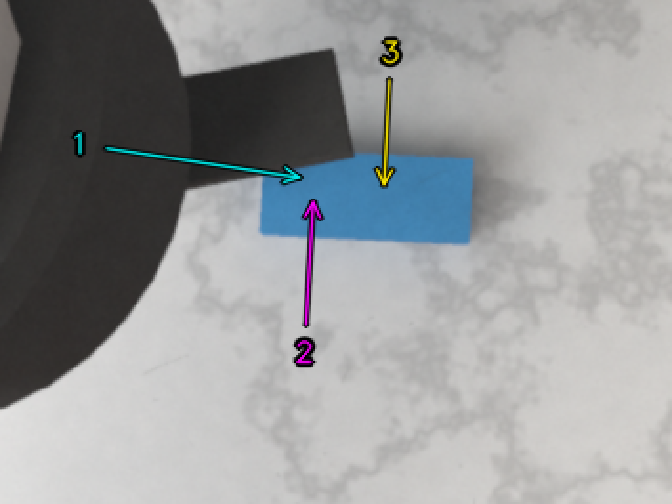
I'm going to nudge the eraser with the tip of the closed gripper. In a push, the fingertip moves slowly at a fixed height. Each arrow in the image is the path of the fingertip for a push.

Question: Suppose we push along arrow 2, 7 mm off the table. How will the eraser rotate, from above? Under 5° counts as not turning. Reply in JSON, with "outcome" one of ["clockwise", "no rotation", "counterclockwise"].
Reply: {"outcome": "clockwise"}

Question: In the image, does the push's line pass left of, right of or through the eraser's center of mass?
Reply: Left of it

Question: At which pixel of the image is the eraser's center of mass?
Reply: [367, 197]

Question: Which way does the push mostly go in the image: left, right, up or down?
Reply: up

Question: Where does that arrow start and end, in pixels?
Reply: From [306, 324] to [313, 202]
